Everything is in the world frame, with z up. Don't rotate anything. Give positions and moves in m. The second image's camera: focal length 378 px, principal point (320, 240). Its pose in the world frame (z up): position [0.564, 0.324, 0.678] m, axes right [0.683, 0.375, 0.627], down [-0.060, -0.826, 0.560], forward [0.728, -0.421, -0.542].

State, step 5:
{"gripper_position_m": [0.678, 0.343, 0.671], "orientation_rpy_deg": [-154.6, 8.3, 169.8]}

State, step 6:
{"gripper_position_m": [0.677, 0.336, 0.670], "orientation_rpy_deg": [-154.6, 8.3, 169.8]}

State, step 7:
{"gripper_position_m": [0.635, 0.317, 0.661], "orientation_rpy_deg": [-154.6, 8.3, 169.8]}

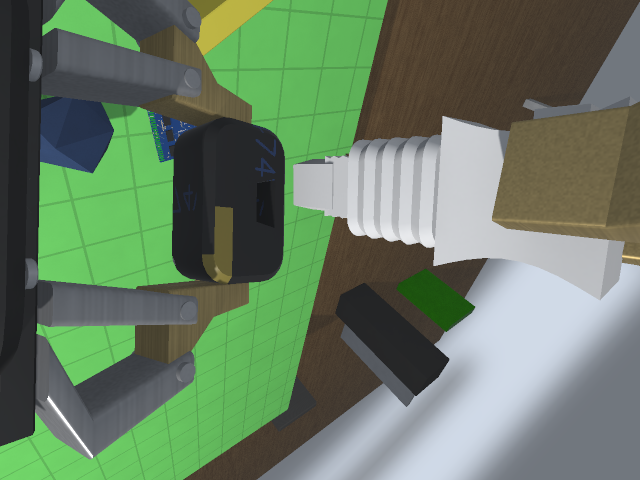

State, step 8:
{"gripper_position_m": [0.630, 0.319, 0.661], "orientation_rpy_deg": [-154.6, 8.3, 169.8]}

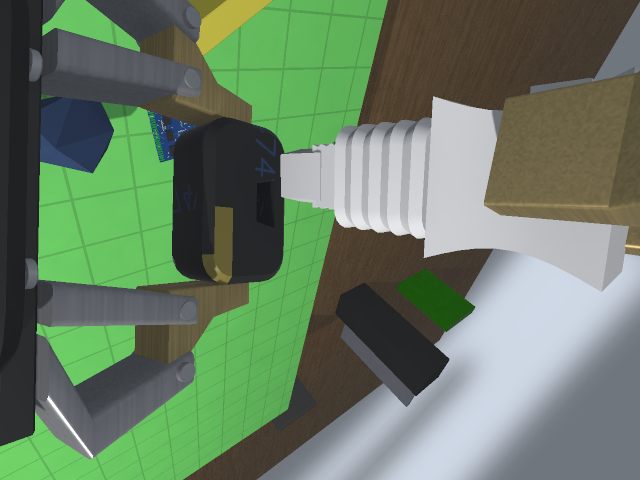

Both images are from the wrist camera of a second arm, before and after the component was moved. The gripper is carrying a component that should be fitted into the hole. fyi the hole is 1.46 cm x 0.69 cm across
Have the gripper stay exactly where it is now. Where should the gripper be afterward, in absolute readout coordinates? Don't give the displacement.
[0.630, 0.319, 0.661]
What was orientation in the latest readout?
[-154.6, 8.3, 169.8]
